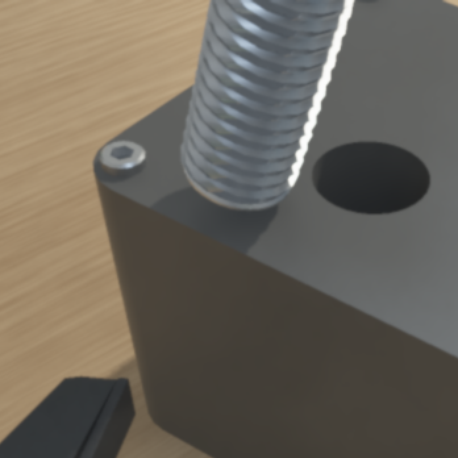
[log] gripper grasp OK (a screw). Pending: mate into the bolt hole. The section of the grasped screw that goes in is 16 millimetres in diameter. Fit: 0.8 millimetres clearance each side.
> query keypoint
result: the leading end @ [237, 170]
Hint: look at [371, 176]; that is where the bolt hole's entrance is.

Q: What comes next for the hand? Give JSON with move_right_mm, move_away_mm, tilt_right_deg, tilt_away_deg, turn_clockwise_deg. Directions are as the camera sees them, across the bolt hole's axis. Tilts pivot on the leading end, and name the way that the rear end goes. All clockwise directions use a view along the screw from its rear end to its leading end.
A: {"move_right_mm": 18.9, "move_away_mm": 4.2, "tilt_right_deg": -15, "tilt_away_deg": 9, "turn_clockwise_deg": 0}

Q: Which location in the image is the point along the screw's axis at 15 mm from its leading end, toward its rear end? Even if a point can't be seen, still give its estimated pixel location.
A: [258, 89]

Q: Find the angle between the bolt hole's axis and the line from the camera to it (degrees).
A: 53.0

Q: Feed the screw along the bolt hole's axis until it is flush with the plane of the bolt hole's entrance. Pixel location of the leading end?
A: [239, 194]

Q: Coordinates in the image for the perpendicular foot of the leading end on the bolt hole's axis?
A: [372, 152]
